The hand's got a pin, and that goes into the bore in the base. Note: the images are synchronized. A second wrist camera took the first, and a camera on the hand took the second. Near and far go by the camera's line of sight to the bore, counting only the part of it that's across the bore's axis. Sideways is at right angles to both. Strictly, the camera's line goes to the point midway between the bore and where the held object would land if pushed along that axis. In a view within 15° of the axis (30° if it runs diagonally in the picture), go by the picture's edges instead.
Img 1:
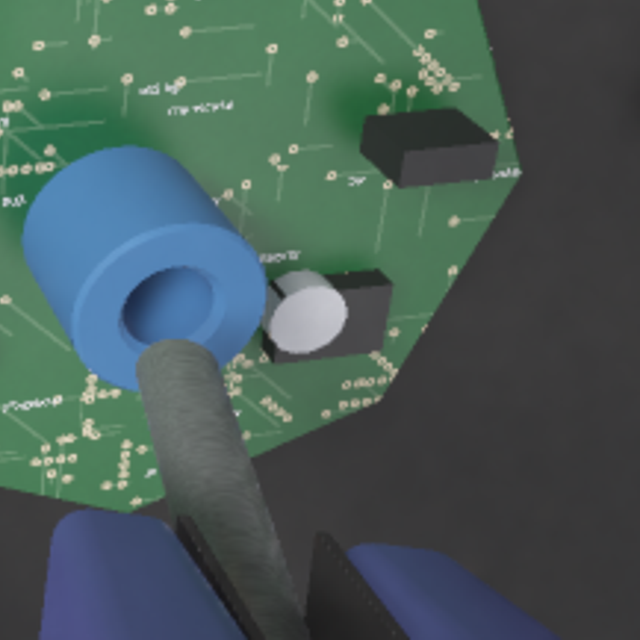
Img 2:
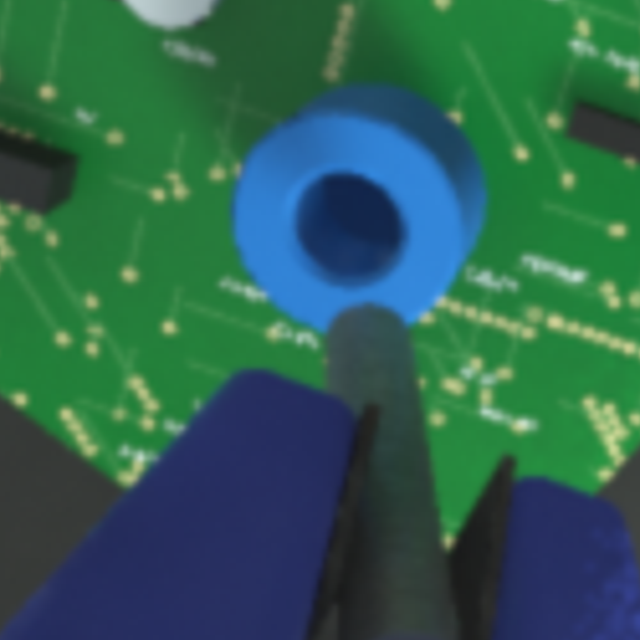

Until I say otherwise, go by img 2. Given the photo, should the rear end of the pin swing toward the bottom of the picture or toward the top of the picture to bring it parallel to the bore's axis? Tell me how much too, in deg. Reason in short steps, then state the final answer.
Tip at (368, 342)
30 mm back along its center line: (394, 597)
If it were straight, that would be at (231, 540)
The difference has a component of 66.4 px toward the bottom of the picture
At about 17.66 px/mm, that's 66.4 / 17.66 = 3.8 mm
Its rear end leans asin(3.8 / 30) = 7° that way, so its tip points toward the top of the picture
Answer: 7° up
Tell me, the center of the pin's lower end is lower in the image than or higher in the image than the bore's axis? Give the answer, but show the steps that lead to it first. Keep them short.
Tip at (368, 342), bore at (345, 227)
Gap along the axis ≈ 9.7 mm
Pushed straight in, it lands at (398, 299)
Its miss has a component of 71.5 px toward the bottom of the picture
Scale that way ≈ 13.36 px/mm
Offset = 71.5 / 13.36 = 5.4 mm
Answer: lower
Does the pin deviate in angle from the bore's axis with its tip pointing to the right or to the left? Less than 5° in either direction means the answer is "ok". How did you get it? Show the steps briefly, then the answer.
Tip at (368, 342)
30 mm back along its center line: (394, 597)
If it were straight, that would be at (231, 540)
The difference has a component of 150.1 px to the right
At about 19.55 px/mm, that's 150.1 / 19.55 = 7.7 mm
Its rear end leans asin(7.7 / 30) = 15° that way, so its tip points to the left
Answer: left
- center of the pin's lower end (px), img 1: (177, 372)
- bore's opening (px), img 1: (172, 312)
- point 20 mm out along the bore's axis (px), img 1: (322, 529)
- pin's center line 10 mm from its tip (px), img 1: (210, 485)
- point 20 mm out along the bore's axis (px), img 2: (265, 314)
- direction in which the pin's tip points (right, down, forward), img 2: [-0.22, -0.49, 0.84]
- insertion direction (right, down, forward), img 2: [0.03, -0.39, 0.92]
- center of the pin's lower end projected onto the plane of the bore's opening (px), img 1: (117, 280)
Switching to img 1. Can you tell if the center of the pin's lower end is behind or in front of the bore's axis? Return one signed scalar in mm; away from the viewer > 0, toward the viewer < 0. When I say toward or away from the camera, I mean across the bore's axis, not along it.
-6.0
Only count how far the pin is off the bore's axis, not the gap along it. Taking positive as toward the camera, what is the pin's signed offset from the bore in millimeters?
+6.0 mm
